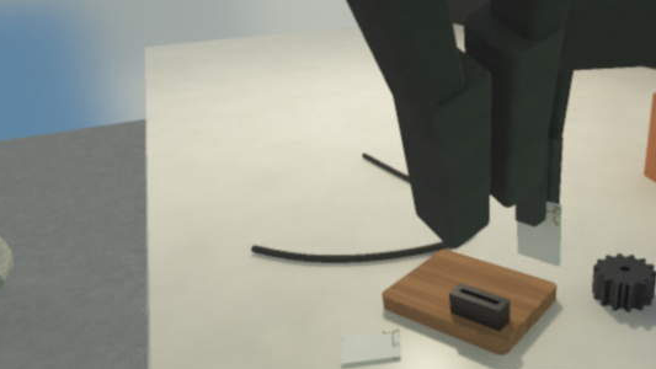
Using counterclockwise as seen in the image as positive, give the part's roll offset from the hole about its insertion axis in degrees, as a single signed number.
-5
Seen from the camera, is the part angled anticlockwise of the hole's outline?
No
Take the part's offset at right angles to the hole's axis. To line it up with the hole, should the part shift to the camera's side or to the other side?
the other side
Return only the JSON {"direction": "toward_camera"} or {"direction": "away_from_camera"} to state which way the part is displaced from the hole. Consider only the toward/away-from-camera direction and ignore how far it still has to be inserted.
{"direction": "toward_camera"}
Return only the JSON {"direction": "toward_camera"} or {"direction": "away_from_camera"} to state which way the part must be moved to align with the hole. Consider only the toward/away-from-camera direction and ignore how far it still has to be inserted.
{"direction": "away_from_camera"}
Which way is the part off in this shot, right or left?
It's off to the right.
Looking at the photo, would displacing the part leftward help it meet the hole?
Yes
